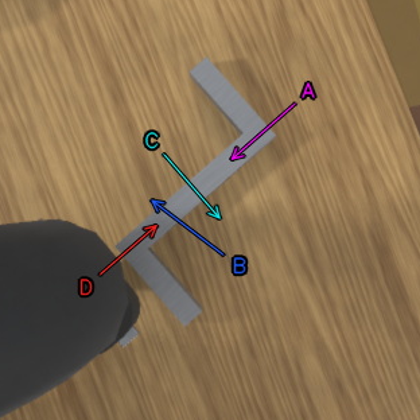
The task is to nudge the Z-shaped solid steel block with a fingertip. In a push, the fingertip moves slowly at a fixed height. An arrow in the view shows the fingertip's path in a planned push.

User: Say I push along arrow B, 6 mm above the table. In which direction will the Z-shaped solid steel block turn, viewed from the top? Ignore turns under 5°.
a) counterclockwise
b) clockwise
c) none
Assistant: b
